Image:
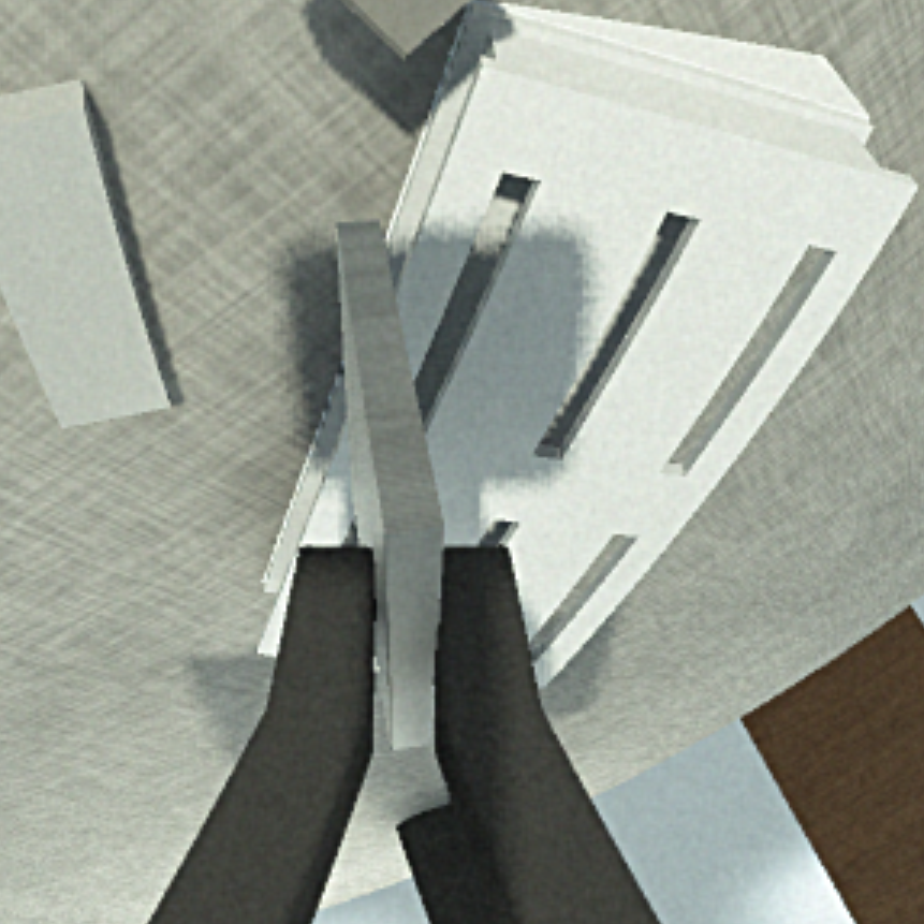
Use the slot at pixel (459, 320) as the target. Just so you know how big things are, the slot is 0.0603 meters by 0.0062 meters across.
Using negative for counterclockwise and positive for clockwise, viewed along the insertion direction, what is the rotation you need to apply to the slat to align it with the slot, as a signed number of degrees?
+16°
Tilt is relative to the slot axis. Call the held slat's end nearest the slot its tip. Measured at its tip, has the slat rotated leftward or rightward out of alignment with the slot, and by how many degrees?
Leftward, 8°
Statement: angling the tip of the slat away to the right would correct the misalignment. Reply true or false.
true
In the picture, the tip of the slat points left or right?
left
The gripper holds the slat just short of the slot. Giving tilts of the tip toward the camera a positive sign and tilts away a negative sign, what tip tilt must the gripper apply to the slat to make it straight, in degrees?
-2°
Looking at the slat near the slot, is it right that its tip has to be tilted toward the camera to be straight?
No
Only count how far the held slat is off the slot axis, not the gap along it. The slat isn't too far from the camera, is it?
No, it isn't.
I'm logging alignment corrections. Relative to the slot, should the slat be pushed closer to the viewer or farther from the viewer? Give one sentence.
It should be pushed farther from the viewer.
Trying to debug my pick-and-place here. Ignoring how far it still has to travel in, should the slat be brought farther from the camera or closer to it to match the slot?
Farther
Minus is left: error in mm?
-15 mm
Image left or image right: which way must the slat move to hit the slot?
Image right
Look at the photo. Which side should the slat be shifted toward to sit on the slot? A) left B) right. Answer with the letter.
B
